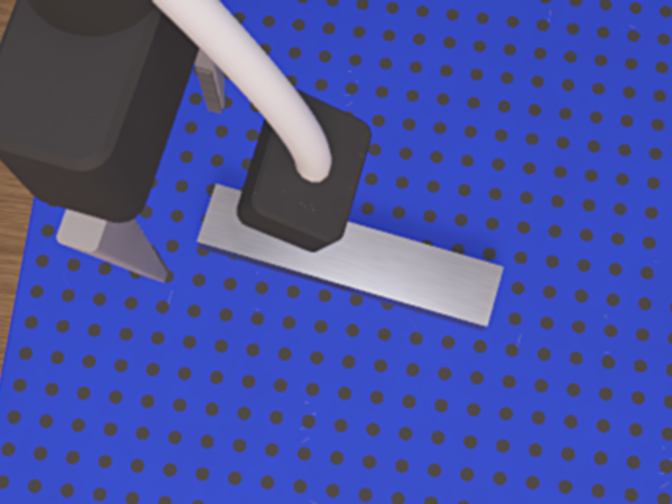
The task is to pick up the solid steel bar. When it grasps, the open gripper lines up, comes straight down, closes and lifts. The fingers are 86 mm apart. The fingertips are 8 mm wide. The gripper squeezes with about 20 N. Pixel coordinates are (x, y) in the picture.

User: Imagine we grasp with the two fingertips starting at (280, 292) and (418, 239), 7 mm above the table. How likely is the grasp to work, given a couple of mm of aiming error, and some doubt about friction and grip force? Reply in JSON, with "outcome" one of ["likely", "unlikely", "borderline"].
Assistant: {"outcome": "unlikely"}
